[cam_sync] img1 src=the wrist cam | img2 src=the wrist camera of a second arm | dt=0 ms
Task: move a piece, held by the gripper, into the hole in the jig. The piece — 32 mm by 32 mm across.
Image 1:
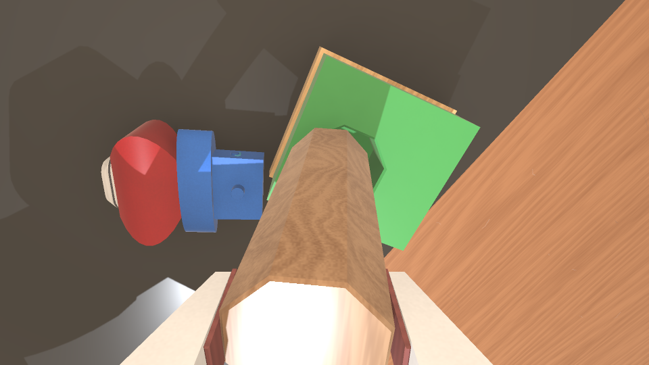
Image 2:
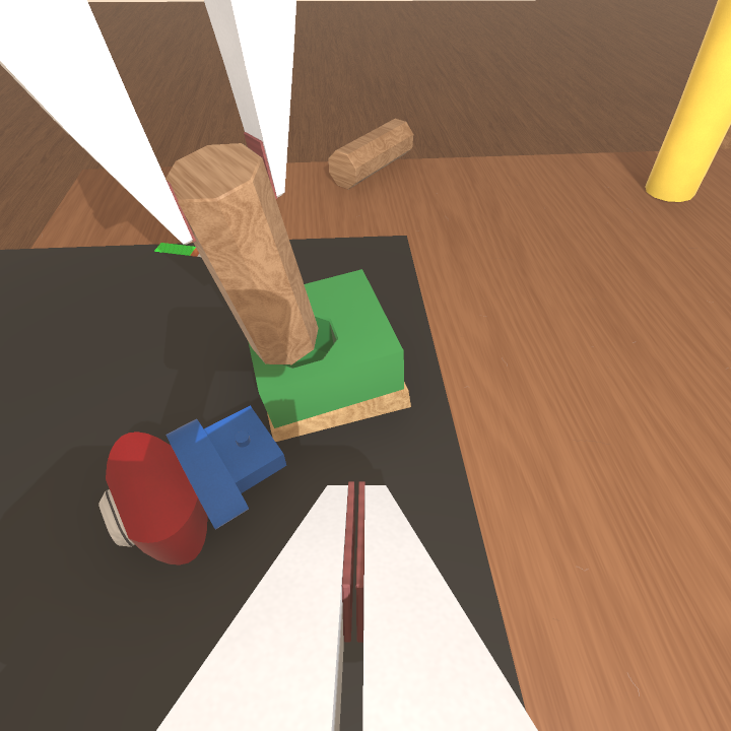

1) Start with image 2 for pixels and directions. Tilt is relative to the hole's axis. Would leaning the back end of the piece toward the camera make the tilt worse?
Yes
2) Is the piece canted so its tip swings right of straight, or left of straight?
Right
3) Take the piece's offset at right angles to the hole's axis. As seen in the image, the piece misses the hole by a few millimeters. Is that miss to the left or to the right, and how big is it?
To the left, 6.9 mm
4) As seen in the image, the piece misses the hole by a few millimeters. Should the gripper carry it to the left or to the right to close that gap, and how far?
To the right, 6.9 mm
